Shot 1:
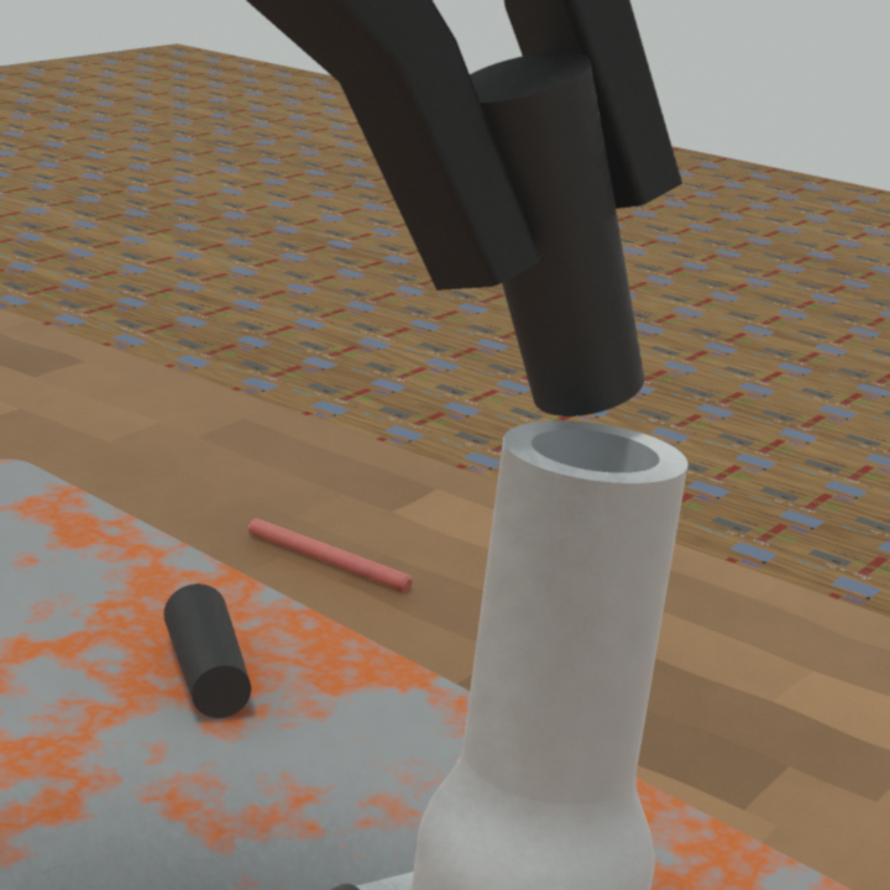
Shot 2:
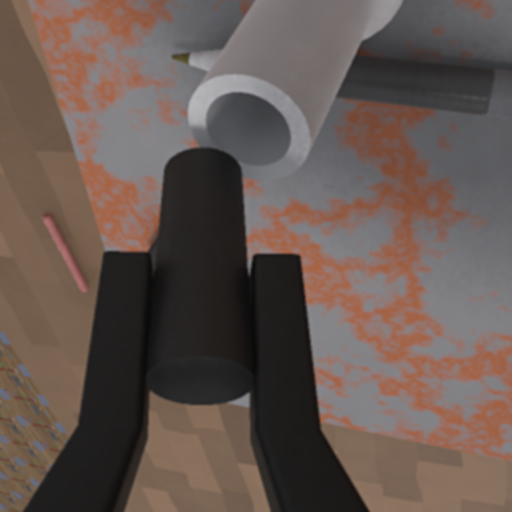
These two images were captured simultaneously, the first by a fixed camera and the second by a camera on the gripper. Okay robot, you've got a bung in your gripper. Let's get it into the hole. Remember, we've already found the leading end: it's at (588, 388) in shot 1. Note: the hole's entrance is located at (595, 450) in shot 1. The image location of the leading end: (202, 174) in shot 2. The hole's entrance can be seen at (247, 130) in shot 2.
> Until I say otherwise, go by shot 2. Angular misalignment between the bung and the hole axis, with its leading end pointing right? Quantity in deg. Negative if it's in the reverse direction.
-22

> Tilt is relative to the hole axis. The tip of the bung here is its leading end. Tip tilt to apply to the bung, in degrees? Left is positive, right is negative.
-22°

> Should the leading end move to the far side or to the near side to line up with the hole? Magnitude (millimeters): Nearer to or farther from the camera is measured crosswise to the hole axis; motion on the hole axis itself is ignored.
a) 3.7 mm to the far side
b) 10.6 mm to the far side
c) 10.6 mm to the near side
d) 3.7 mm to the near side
c
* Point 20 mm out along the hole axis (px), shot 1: (619, 290)
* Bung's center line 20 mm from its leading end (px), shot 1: (557, 244)
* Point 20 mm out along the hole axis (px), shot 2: (204, 206)
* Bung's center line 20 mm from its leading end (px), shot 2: (201, 265)
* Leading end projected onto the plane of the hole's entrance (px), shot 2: (212, 158)
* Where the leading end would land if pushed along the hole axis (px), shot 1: (583, 422)
